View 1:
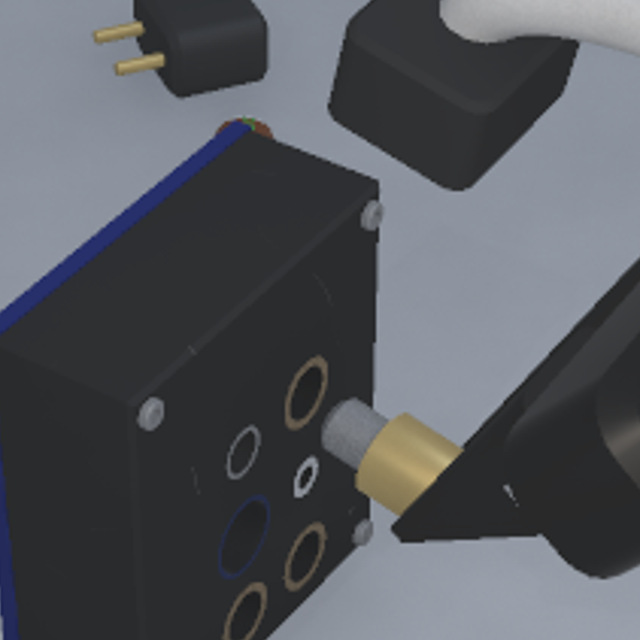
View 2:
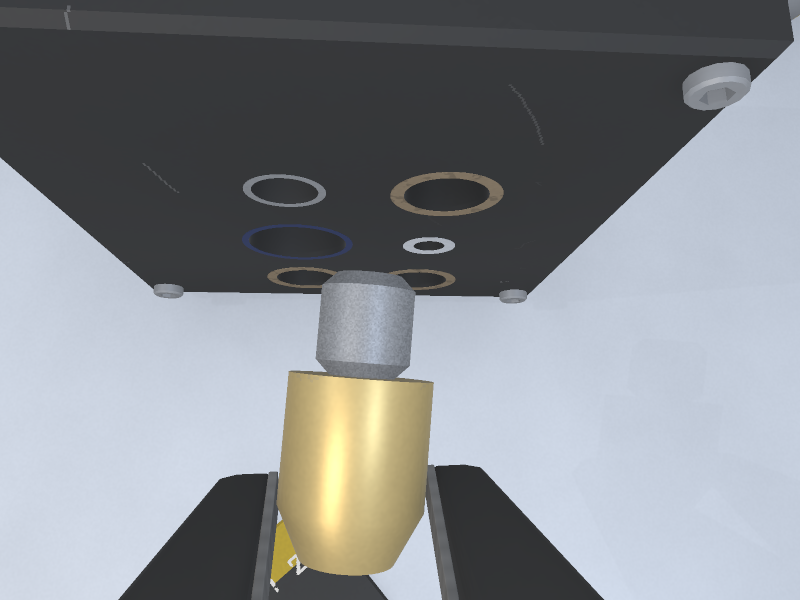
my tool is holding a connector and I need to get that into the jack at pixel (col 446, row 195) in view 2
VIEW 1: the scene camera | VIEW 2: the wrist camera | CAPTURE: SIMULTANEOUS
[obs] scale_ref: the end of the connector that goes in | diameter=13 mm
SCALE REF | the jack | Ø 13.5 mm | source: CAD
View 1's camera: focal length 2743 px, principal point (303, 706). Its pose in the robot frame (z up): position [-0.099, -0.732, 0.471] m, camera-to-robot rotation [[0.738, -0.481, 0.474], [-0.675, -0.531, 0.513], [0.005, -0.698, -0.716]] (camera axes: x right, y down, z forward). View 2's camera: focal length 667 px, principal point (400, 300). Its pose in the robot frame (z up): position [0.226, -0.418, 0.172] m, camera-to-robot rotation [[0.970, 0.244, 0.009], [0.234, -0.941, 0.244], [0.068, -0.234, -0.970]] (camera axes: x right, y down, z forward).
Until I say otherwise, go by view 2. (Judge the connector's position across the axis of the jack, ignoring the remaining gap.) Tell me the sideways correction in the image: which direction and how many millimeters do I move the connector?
Right, 11.3 mm
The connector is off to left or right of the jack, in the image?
Left
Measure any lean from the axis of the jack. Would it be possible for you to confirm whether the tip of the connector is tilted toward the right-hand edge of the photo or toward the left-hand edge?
It is tilted toward the right-hand edge.
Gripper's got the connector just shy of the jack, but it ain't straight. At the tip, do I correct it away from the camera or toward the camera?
Away
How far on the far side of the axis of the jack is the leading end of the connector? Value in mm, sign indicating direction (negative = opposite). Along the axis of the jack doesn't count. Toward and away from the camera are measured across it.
-8.8
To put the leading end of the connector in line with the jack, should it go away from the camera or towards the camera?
away
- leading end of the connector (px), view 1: (334, 419)
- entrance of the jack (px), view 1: (306, 393)
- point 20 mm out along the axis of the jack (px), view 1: (380, 425)
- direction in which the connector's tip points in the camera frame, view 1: [-0.78, -0.55, 0.31]
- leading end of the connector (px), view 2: (370, 275)
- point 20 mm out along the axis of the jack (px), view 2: (448, 320)
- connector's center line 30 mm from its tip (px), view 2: (351, 495)
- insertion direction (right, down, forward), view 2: [0.00, -0.97, 0.23]
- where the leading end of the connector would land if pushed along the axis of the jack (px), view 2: (371, 172)
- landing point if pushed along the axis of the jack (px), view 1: (276, 394)
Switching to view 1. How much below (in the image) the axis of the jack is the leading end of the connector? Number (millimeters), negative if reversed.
2.9
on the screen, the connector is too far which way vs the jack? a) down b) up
a
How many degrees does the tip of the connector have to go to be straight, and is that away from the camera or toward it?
3°, away from the camera
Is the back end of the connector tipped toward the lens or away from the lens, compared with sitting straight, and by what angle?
Away from the lens, 3°
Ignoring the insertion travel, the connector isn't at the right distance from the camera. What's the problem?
It's too close to the camera.
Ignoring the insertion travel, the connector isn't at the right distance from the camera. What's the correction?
Move it farther from the camera.
